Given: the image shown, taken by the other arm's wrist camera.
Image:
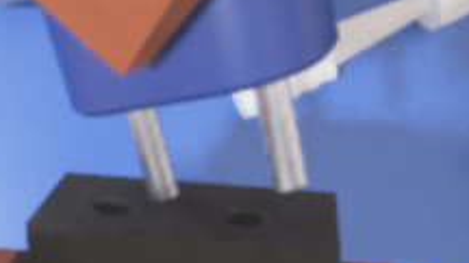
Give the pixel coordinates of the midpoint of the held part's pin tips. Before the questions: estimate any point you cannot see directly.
[224, 193]
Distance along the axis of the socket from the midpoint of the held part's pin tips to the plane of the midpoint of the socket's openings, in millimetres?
3.3 mm
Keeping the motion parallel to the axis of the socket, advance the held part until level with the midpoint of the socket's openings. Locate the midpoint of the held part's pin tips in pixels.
[222, 214]
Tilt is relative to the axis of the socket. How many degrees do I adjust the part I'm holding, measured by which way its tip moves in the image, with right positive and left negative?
-17°
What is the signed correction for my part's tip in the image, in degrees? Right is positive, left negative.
-17°
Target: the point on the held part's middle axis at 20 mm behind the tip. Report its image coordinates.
[190, 51]
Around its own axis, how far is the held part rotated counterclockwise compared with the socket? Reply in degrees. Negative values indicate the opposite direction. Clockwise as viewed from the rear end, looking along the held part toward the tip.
-17
